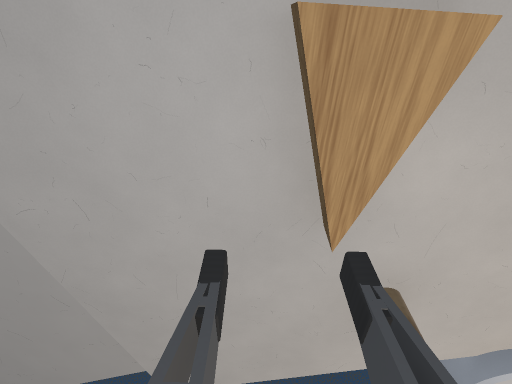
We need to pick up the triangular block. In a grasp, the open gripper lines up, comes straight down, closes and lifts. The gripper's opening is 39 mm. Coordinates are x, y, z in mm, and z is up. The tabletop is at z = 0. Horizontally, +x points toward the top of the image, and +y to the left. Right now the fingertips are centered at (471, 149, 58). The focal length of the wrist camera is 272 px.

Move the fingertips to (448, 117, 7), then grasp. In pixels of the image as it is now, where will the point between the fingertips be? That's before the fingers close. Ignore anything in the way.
(332, 222)

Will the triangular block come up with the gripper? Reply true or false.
true
